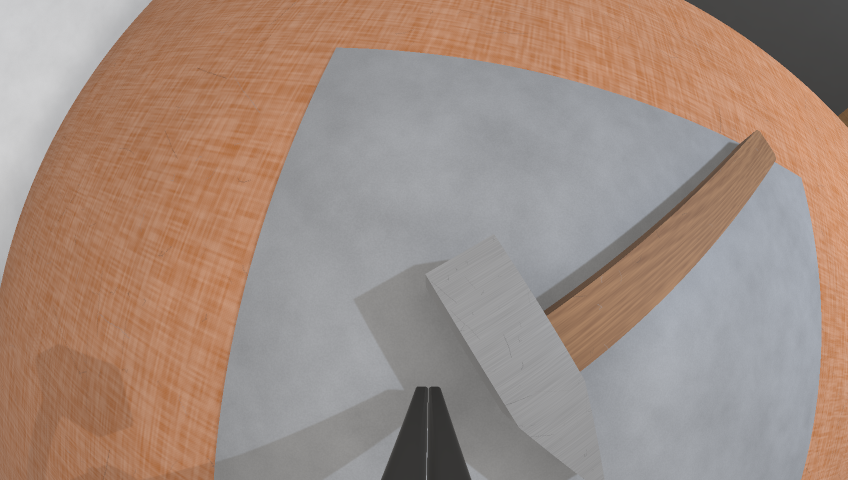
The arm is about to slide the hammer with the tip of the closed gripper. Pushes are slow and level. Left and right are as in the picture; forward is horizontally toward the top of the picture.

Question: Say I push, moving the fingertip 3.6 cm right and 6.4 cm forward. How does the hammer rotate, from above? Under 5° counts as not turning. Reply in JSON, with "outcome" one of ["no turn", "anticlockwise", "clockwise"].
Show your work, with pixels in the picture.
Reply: The push goes from (428, 397) to (510, 244).
In the picture, it goes mostly up.
The center of mass is at (548, 340).
The push's line passes left of the center of mass.
Pushing up, left of the center of mass, turns it clockwise.
Answer: {"outcome": "clockwise"}
